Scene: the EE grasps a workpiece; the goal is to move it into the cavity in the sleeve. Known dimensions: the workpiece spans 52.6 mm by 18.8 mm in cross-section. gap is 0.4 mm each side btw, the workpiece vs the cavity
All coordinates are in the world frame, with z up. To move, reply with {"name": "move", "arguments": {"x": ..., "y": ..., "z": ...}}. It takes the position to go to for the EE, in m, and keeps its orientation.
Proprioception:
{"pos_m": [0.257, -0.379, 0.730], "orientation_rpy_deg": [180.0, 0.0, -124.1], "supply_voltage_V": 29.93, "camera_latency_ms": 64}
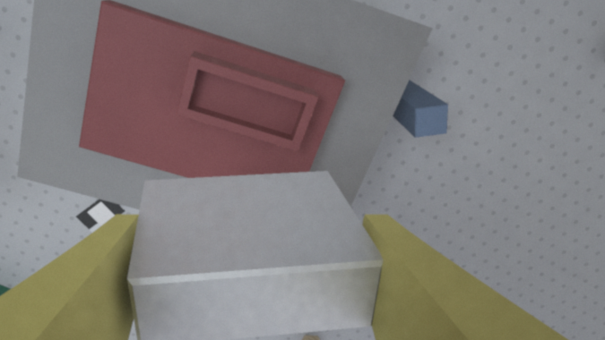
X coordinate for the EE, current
0.257
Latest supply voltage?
29.93 V
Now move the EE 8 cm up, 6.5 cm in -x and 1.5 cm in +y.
{"name": "move", "arguments": {"x": 0.192, "y": -0.364, "z": 0.810}}
